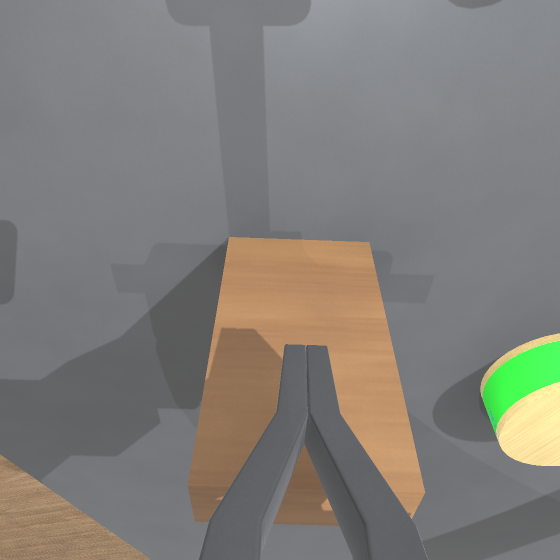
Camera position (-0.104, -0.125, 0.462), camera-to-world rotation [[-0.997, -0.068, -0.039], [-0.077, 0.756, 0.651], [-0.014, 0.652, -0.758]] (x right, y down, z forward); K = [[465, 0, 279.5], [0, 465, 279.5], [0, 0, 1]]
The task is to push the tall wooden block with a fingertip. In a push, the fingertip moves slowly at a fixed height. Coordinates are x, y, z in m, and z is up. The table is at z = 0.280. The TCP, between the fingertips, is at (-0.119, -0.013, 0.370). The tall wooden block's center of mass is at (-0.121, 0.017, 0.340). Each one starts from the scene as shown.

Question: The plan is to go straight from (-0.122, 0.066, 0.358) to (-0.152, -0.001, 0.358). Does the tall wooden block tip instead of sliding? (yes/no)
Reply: yes

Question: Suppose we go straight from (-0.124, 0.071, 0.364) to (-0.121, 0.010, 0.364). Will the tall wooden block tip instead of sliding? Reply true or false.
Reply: true
